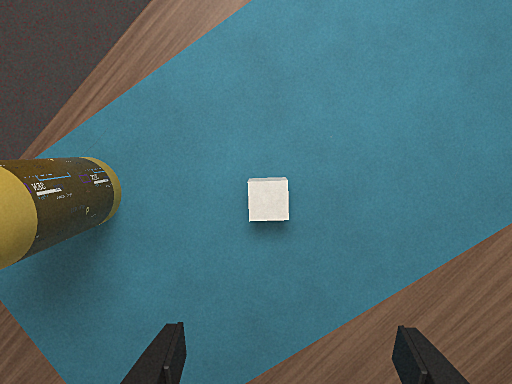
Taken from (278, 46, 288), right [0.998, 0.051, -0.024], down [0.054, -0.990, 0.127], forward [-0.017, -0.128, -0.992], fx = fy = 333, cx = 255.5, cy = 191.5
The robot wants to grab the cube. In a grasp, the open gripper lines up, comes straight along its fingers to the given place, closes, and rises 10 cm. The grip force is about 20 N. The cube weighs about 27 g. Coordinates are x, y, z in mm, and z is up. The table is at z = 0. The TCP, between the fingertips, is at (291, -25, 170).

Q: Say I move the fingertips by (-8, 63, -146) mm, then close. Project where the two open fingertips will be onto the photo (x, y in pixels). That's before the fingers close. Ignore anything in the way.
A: (220, 160) and (320, 160)

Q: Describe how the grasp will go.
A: The fingers miss it, and close on air.

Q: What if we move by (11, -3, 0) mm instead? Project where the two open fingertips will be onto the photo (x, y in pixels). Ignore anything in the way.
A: (214, 346) and (424, 349)

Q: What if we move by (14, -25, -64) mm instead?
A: (233, 317) and (370, 319)
